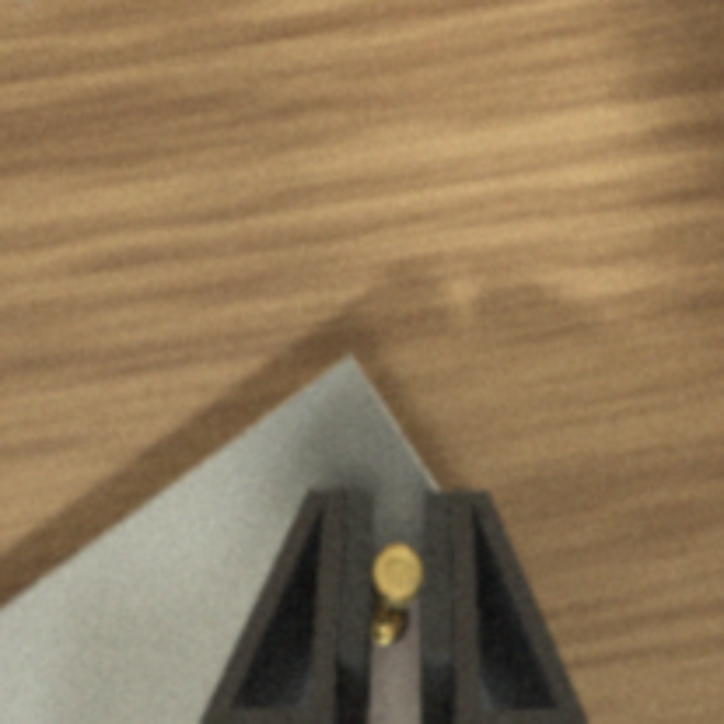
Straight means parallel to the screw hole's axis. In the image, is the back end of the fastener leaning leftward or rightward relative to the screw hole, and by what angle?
Rightward, 4°

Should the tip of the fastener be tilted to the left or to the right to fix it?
The tip should be tilted to the right.

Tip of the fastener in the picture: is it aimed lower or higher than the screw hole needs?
lower
